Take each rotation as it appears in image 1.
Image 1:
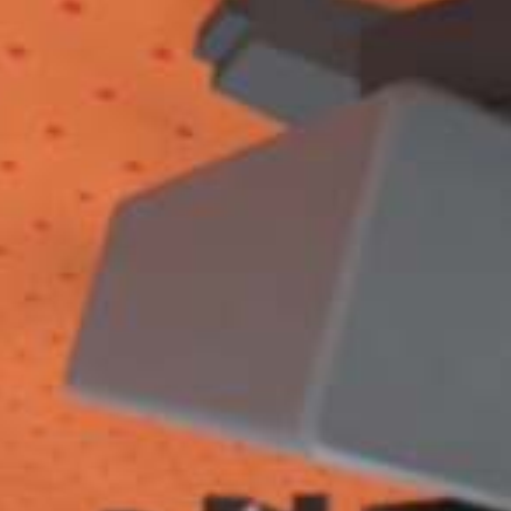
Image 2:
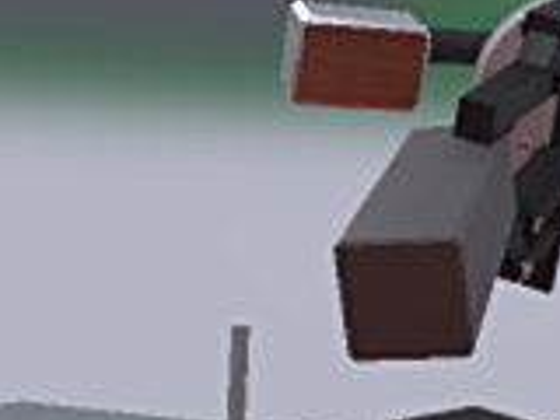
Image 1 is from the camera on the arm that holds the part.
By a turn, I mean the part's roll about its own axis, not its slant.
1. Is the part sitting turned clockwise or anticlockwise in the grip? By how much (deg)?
clockwise, 16°
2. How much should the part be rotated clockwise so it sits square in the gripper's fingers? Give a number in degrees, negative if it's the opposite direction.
-16
